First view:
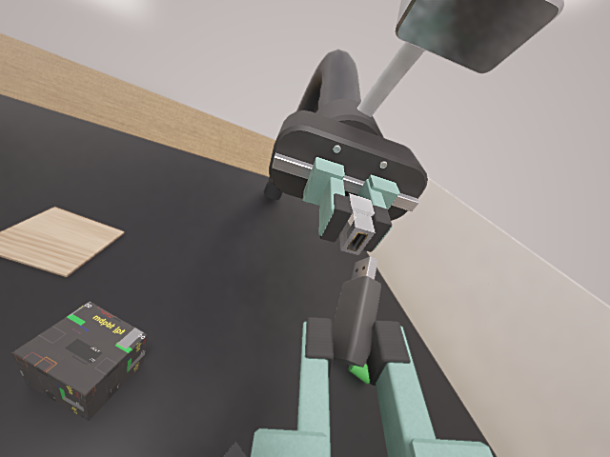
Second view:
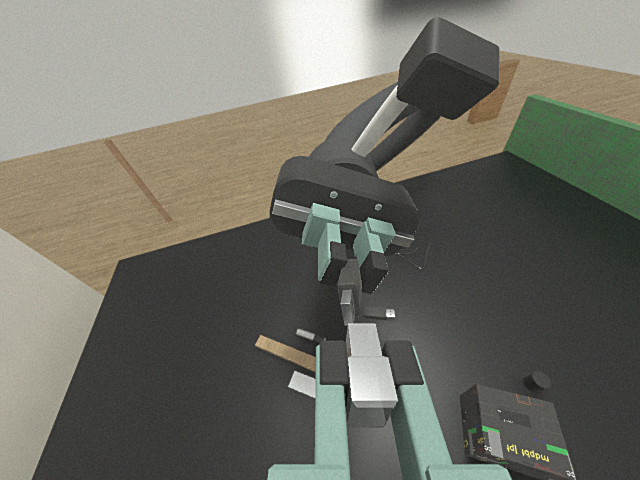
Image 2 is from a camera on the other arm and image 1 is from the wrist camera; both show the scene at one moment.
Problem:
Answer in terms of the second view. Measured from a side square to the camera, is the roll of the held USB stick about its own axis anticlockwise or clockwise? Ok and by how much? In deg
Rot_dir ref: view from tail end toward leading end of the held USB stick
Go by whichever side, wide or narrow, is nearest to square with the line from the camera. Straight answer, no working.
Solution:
15° clockwise
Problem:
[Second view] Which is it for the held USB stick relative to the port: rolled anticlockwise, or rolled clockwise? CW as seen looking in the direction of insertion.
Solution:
clockwise
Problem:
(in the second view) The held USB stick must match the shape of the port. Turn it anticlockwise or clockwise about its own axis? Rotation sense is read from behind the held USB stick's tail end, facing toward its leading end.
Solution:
anticlockwise
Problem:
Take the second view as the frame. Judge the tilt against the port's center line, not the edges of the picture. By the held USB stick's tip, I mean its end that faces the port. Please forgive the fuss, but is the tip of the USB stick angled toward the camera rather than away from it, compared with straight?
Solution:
Yes
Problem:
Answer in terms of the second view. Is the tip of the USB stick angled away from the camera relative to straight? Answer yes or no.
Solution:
no
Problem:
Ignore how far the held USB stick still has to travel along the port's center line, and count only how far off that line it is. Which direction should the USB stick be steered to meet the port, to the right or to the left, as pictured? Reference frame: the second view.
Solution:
It should be steered to the right.
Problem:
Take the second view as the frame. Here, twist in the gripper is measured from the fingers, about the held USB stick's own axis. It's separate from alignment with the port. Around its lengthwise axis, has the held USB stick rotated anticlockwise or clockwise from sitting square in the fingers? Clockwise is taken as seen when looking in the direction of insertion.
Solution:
clockwise
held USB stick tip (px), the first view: [366, 261]
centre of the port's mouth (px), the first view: [357, 242]
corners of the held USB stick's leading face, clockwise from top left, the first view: [355, 262], [370, 255], [377, 260], [361, 266]
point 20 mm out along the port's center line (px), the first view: [361, 272]
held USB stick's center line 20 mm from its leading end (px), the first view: [357, 299]
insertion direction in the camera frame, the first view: [0.06, -0.67, 0.74]
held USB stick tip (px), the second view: [347, 314]
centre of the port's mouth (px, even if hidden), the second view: [359, 336]
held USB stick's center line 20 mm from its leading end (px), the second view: [350, 291]
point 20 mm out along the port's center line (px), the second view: [354, 297]
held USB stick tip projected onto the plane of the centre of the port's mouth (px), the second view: [349, 337]
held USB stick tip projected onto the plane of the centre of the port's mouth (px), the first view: [363, 245]
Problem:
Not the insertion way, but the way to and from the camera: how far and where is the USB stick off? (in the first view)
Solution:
3.0 mm too far from the camera
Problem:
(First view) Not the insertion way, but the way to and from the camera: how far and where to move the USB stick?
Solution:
3.0 mm closer to the camera
